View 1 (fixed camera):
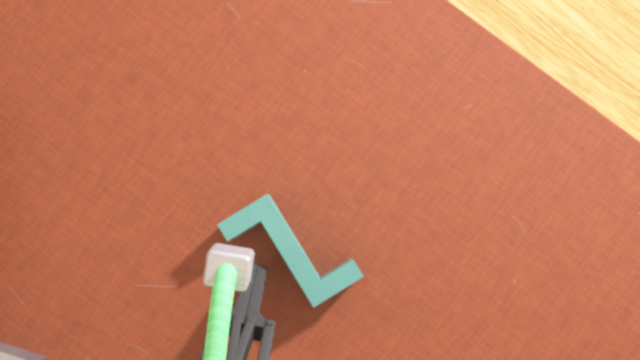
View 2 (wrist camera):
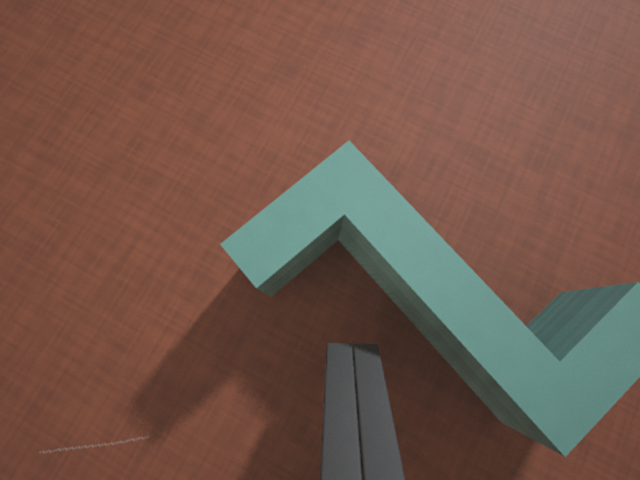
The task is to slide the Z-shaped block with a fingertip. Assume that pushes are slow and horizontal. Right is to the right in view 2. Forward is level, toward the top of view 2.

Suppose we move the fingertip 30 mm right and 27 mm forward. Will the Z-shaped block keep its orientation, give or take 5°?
Yes.

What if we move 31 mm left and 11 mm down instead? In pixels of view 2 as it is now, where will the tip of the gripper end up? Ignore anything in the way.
(254, 361)

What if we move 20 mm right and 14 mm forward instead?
(412, 319)
